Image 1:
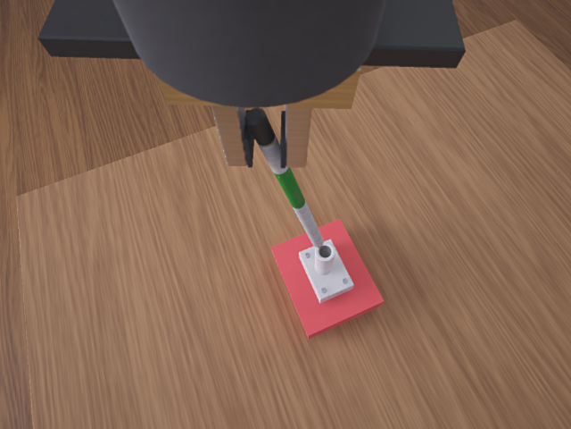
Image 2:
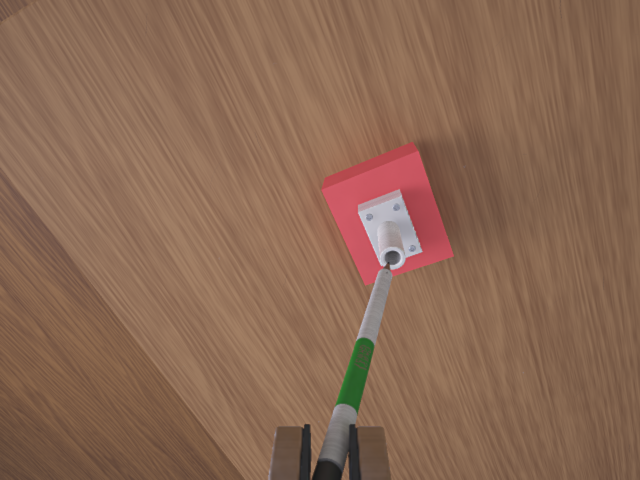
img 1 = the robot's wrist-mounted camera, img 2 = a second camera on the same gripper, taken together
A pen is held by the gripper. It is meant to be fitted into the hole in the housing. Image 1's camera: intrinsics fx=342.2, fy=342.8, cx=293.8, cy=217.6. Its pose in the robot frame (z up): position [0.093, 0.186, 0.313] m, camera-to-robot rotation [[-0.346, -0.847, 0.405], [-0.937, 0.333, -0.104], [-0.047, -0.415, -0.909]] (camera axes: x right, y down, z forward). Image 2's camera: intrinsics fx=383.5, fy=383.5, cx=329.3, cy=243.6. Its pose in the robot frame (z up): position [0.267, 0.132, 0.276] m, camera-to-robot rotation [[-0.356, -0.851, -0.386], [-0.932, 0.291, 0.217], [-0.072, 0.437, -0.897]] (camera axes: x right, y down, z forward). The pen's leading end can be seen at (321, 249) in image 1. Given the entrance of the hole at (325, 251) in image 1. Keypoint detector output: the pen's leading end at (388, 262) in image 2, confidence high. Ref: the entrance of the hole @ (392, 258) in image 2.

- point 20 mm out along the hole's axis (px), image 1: (326, 241)
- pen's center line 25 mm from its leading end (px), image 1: (315, 236)
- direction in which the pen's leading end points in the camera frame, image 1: [0.24, 0.42, 0.88]
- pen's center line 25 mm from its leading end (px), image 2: (382, 285)
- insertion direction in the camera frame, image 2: [0.07, -0.44, 0.90]
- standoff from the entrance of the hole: 4 mm
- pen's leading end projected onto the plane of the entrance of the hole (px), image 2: (388, 258)
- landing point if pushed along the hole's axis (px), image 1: (321, 251)
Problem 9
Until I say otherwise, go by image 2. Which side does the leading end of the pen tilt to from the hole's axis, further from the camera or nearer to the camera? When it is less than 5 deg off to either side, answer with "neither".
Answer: neither
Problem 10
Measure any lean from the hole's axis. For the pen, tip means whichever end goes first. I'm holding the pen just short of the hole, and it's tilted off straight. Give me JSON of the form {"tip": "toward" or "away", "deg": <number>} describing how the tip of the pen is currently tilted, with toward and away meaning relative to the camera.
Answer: {"tip": "away", "deg": 2.9}
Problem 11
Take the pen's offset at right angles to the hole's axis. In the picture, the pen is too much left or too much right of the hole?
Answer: Too much left
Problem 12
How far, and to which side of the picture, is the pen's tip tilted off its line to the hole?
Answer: 10.8° to the right
